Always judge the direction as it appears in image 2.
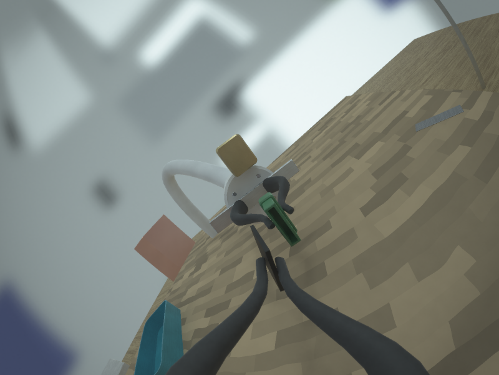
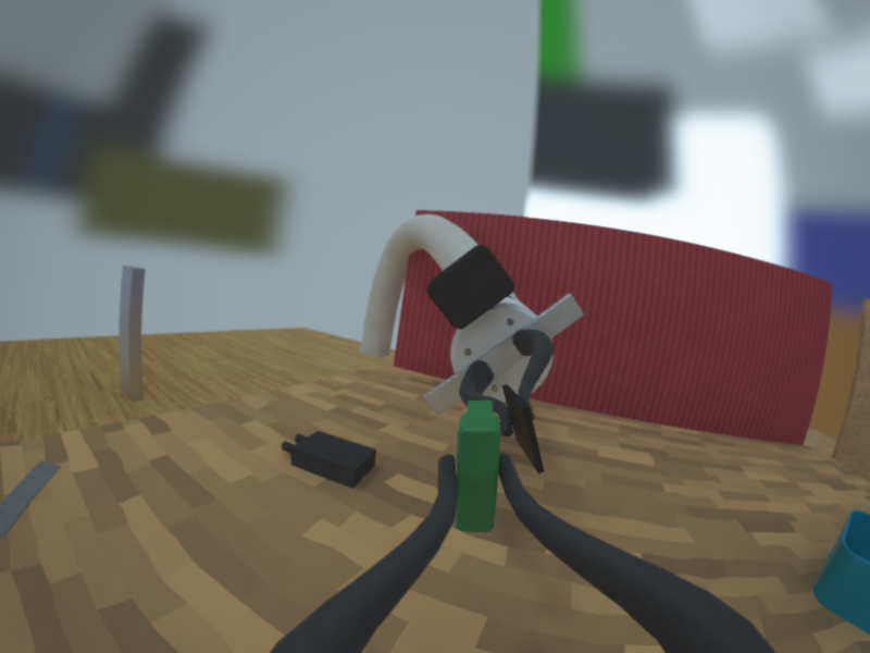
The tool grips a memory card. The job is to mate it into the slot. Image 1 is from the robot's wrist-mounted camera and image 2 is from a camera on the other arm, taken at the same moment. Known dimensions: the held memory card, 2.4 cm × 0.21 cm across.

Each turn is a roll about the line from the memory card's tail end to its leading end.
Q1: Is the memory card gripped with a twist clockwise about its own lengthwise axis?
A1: yes
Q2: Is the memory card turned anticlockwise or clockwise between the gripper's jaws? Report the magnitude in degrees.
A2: 20 deg clockwise
